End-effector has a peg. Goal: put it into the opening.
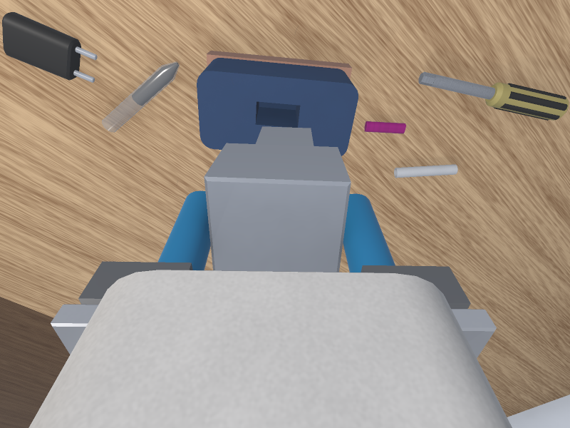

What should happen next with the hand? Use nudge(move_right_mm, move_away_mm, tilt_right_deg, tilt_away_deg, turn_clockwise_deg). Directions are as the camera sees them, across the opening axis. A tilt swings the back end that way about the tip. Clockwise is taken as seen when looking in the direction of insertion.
nudge(-5.9, -4.5, 2, 7, 4)
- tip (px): [286, 140]
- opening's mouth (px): [277, 115]
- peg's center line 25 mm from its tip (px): [284, 152]
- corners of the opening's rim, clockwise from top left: [256, 101], [300, 105], [297, 128], [255, 124]
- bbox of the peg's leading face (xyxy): [262, 126, 310, 153]
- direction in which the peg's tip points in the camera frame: [0.03, -0.47, 0.88]
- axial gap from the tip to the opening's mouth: 0.0344 m
